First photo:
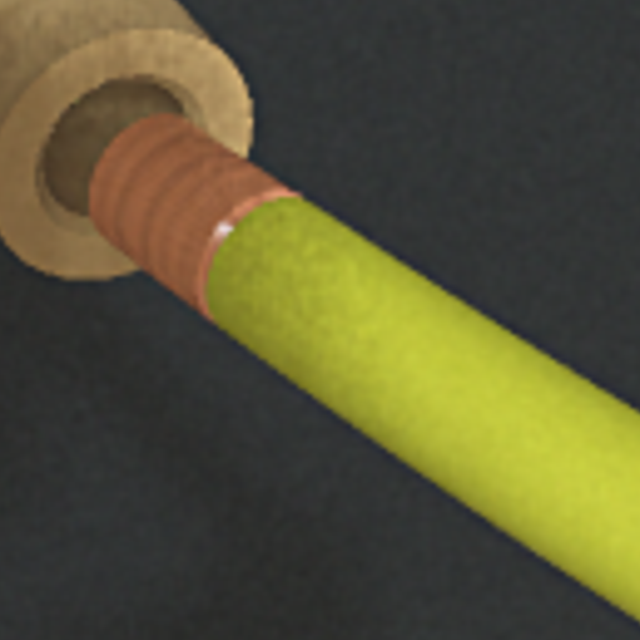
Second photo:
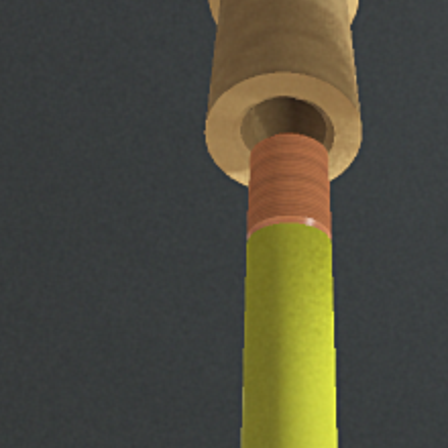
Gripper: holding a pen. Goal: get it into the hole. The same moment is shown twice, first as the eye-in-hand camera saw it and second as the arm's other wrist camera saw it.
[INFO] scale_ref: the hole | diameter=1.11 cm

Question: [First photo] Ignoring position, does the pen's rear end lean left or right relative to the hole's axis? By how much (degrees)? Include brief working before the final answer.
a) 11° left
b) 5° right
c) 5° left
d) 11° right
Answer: Leading end at (139, 174)
30 mm back along its center line: (449, 391)
If it were straight, that would be at (366, 449)
The difference has a component of 101.2 px right
At about 17.03 px/mm, that's 101.2 / 17.03 = 5.9 mm
Its rear end leans asin(5.9 / 30) = 11° that way, so its leading end points left
So: d

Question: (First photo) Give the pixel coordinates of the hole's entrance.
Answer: (122, 157)

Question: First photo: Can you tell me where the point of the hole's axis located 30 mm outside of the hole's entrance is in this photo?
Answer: (341, 425)

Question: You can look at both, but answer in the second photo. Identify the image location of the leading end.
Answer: (289, 152)

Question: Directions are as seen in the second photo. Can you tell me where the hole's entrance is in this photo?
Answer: (283, 136)

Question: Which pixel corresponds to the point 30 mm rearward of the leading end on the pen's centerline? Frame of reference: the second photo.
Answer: (289, 376)

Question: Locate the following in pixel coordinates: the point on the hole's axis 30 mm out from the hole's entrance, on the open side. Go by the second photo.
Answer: (283, 324)

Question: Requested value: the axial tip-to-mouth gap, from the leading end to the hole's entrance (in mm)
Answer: 3.1 mm

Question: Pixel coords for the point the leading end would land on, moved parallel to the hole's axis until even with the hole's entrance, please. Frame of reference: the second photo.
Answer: (289, 136)

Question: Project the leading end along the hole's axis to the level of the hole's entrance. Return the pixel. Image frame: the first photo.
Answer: (120, 150)
